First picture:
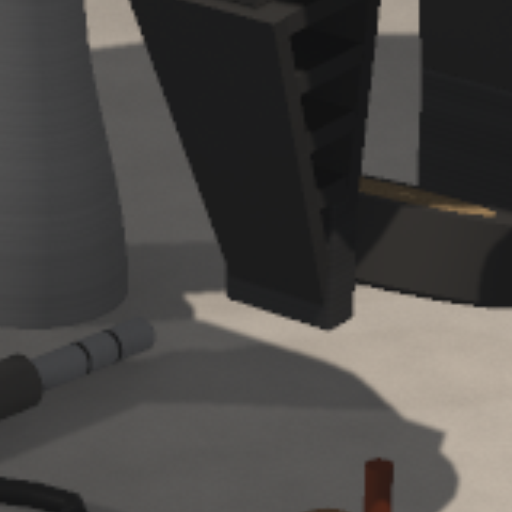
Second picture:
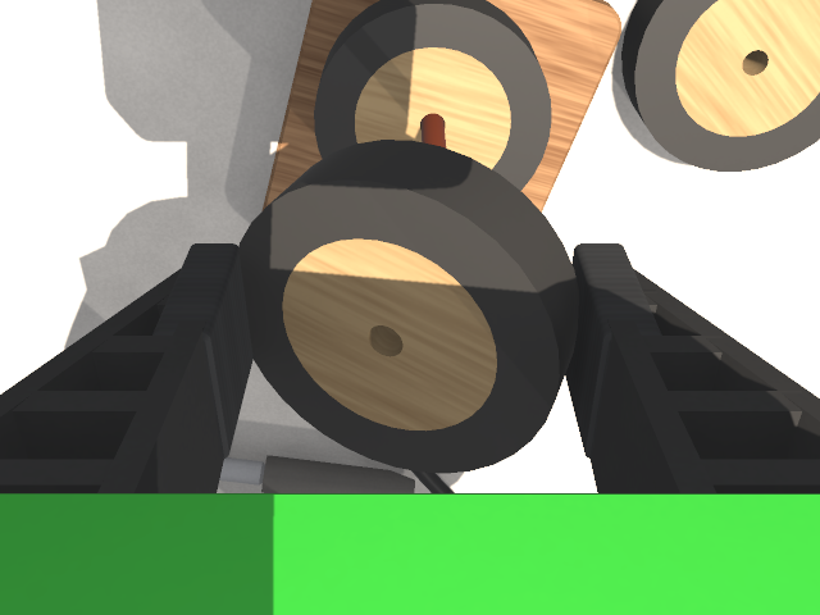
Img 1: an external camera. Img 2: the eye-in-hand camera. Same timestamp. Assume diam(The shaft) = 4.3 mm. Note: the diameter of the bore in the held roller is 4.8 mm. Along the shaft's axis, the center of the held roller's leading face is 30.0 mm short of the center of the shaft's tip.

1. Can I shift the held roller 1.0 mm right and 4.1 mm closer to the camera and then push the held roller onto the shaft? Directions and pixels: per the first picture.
Not yet. Tilt the held roller's back end 11 degrees left and 19 degrees closer to the camera, pivoting on its leading end. Then make that move, and guide it straight on.
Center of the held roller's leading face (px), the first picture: (379, 274)
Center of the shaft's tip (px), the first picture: (379, 464)
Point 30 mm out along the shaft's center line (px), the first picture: (386, 286)
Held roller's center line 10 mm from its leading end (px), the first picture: (395, 209)
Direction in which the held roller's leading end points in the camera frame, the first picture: [-0.20, 0.96, 0.18]
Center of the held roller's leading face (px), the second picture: (421, 289)
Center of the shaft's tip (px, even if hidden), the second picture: (436, 175)
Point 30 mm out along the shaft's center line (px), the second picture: (442, 269)
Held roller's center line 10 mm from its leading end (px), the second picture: (393, 329)
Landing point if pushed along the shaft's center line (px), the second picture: (418, 192)
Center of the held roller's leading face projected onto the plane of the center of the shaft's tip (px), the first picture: (373, 452)

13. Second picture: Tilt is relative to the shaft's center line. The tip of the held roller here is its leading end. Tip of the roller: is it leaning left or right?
Right.
